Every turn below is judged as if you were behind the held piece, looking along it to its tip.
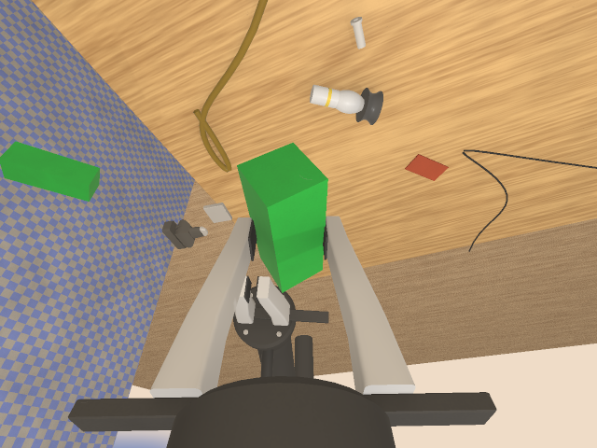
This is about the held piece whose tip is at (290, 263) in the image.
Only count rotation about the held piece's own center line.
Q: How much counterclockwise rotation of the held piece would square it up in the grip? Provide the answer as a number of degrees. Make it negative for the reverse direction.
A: -31
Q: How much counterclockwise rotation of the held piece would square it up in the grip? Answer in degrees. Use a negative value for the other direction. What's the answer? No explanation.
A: -31
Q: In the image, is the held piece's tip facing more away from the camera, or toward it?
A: Away
